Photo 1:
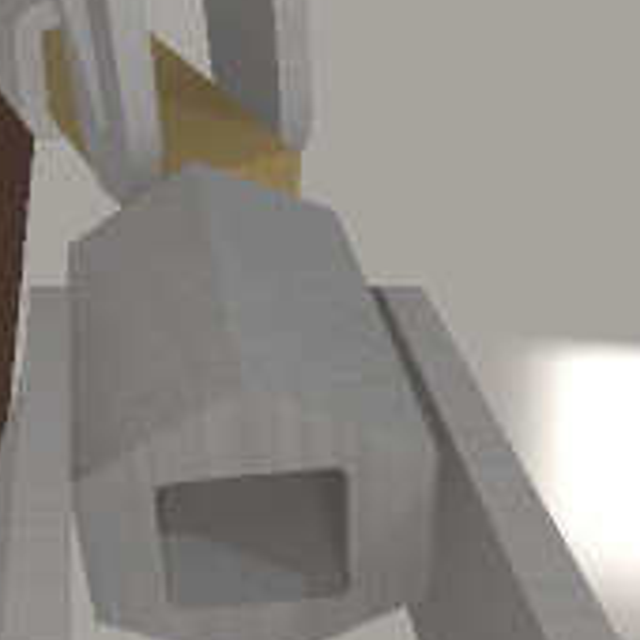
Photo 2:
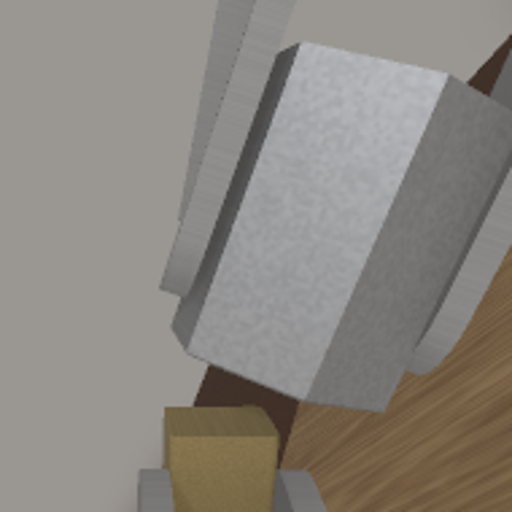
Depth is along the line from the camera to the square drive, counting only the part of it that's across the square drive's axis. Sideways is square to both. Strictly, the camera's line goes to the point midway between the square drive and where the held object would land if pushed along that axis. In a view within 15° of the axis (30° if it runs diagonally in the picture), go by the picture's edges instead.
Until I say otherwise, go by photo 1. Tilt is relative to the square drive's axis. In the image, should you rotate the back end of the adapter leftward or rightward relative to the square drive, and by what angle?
Rightward, 15°

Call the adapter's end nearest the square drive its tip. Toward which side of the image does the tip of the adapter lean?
Right

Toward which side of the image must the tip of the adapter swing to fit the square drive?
Left

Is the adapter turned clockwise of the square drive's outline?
No.

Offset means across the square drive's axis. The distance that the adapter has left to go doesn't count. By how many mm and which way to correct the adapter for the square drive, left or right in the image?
6.9 mm right

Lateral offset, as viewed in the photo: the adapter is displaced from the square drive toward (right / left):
Left

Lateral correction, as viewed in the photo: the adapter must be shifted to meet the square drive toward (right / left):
Right
